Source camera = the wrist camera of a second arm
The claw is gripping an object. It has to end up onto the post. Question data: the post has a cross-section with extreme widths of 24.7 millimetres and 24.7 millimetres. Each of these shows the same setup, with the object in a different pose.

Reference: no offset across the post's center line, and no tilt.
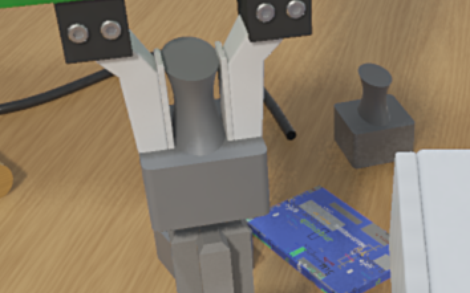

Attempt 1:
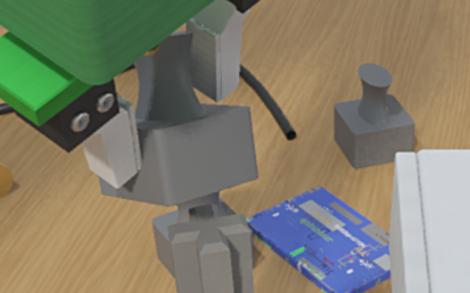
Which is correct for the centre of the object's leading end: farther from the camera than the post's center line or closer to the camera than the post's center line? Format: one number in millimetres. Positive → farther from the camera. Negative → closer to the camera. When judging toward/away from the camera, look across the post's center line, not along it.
-2
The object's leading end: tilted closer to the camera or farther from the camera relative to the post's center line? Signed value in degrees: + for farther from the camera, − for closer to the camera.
-21
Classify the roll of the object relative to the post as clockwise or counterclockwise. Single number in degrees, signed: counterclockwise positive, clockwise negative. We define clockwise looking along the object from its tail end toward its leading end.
34
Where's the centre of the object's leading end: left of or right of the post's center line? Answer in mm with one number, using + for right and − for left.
-7
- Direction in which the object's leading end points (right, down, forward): [0.10, 0.94, 0.32]

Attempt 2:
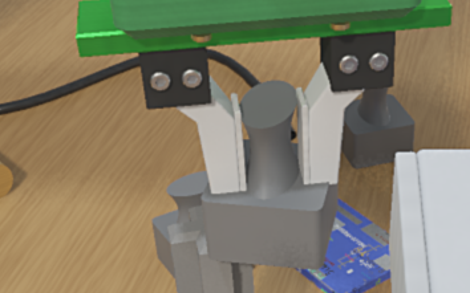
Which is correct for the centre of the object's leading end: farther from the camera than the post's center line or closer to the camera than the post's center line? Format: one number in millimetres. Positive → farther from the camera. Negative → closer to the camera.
-7
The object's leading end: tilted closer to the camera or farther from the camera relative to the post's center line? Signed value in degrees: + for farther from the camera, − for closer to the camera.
0
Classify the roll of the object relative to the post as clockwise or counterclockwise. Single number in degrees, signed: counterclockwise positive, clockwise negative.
-23
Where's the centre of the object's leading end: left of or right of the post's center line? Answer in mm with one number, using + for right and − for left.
21
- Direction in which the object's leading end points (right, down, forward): [0.01, 0.78, 0.63]

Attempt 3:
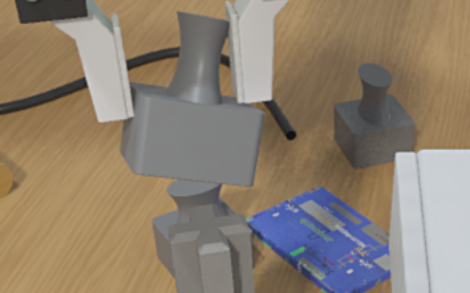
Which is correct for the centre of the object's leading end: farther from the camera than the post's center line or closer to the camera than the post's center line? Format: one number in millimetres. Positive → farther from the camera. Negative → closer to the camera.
0
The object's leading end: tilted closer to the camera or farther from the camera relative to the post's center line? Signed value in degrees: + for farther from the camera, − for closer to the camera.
-22
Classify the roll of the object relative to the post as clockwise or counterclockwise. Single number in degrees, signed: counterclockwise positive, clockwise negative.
2
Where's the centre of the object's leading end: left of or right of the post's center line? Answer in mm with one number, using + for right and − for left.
-5
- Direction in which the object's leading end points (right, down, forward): [-0.17, 0.95, 0.26]

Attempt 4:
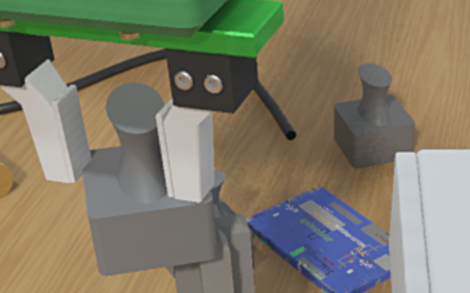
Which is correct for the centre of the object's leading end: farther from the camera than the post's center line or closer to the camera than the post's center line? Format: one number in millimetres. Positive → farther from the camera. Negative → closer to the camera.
-2
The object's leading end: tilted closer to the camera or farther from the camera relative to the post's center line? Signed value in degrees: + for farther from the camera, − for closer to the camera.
2
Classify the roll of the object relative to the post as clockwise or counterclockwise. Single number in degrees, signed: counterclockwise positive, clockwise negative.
1
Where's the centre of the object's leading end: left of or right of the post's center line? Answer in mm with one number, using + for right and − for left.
-17
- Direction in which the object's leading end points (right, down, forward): [-0.02, 0.76, 0.65]

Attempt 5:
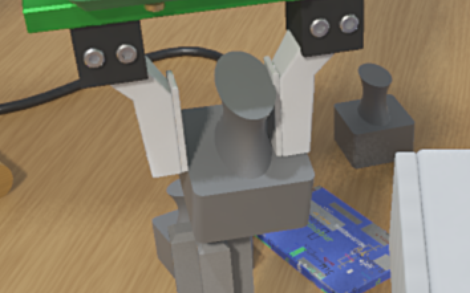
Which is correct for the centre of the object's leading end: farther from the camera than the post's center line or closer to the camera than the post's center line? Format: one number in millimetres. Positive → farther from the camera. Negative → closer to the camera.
1
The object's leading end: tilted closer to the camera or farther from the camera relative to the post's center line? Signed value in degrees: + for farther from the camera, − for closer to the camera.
14
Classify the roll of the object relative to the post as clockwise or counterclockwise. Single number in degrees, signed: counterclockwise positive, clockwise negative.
2
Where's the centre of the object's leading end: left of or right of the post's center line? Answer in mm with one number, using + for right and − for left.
11
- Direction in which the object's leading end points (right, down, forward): [-0.10, 0.60, 0.79]

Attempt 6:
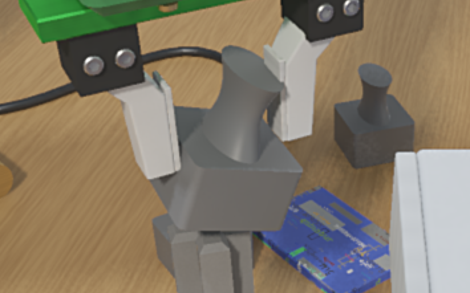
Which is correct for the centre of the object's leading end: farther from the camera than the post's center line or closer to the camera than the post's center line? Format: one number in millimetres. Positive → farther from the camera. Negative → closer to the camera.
0
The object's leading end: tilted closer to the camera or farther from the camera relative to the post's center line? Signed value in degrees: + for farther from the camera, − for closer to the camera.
-2
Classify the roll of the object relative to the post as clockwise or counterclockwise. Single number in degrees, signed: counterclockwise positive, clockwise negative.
13
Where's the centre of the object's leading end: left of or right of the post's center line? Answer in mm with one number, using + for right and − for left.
2
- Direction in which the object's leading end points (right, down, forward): [-0.33, 0.79, 0.52]
